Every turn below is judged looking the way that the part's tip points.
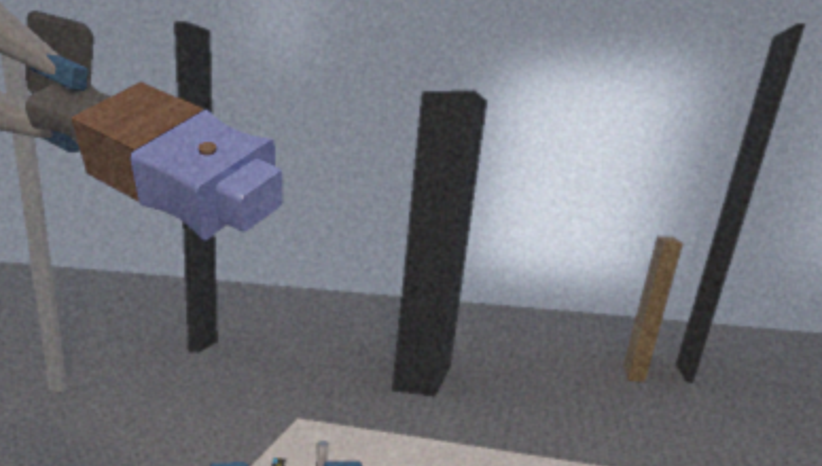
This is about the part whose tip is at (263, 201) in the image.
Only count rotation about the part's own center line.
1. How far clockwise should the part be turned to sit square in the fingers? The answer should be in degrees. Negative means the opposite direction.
-24
